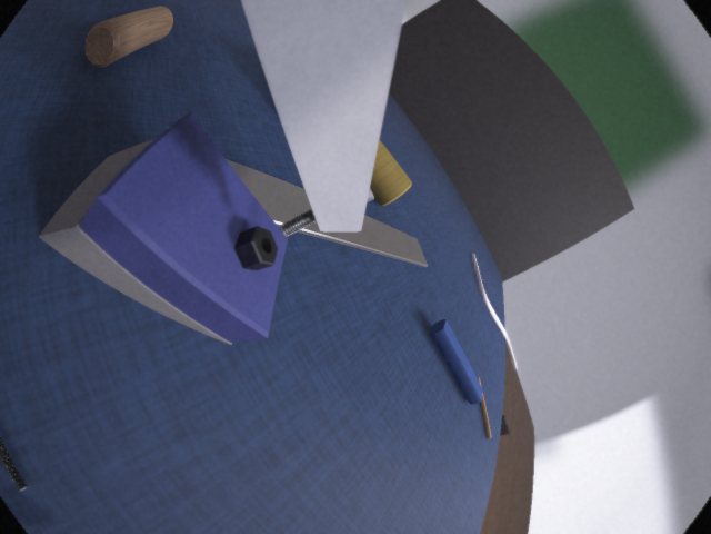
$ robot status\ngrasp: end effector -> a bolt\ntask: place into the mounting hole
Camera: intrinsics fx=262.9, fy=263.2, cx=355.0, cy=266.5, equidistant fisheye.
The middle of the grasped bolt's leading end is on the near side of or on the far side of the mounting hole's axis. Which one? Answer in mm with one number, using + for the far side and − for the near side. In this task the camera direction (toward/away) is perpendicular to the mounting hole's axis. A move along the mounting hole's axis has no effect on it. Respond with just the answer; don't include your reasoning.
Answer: -0.9

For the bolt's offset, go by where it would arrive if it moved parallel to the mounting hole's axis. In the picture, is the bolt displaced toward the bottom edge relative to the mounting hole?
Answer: No

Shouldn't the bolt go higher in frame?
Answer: No

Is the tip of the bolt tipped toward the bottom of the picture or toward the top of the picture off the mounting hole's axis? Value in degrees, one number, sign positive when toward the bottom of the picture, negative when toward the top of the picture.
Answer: +8

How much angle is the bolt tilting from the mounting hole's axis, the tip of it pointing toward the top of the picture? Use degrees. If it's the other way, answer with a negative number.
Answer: -8

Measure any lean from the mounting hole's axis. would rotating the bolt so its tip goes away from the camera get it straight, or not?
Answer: yes

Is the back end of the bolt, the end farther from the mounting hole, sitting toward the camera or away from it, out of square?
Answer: Away from it

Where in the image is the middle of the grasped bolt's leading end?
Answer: (283, 230)

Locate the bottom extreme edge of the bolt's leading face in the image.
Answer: (287, 237)

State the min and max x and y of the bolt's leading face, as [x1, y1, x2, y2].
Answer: [280, 224, 287, 237]

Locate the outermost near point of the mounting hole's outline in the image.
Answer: (262, 247)

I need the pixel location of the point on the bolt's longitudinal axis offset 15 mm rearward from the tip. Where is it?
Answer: (349, 197)

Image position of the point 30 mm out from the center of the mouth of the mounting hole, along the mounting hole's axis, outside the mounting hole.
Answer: (401, 202)

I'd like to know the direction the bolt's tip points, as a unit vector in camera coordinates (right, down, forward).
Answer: [-0.90, 0.40, 0.15]

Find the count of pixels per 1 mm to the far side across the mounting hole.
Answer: 2.5

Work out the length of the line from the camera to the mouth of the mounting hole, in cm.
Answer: 5.9 cm

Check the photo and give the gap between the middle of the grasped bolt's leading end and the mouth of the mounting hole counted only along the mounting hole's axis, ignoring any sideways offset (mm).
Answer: 5.8 mm

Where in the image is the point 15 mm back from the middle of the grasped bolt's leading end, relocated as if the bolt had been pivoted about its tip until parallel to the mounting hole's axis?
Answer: (351, 208)

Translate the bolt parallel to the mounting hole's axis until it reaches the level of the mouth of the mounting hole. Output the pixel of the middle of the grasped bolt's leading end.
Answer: (262, 238)
